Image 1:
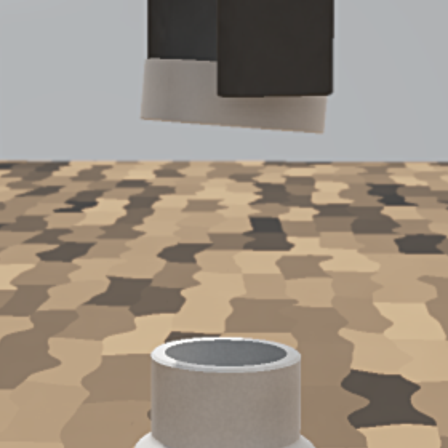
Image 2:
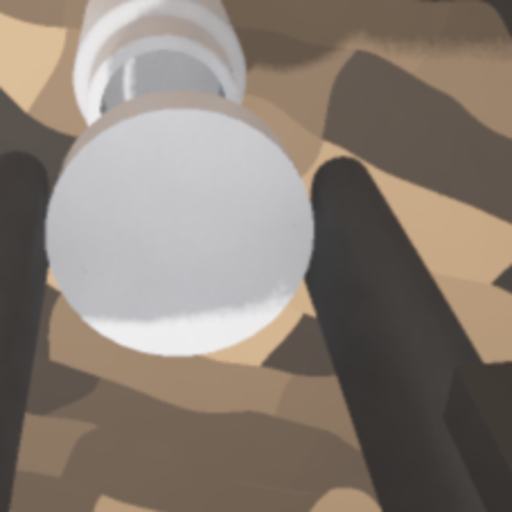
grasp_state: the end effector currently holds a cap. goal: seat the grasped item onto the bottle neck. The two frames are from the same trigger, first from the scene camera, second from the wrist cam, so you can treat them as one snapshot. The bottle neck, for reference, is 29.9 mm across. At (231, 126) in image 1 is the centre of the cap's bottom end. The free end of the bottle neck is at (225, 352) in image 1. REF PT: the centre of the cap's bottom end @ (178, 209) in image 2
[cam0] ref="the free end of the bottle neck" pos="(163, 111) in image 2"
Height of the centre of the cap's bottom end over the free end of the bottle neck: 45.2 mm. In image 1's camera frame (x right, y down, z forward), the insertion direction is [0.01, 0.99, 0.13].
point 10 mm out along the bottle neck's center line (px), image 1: (225, 303)
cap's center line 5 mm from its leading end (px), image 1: (233, 100)
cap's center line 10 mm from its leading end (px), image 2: (179, 234)
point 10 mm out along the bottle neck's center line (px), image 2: (165, 129)
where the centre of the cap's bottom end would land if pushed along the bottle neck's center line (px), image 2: (166, 107)
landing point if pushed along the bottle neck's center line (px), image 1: (230, 352)
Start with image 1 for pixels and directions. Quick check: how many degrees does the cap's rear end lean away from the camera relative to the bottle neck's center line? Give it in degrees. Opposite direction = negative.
3
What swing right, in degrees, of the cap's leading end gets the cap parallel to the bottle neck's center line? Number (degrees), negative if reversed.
5
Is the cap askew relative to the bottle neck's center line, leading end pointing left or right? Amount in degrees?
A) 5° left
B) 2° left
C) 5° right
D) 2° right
A
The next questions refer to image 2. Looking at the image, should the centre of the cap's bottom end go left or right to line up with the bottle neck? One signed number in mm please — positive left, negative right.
1
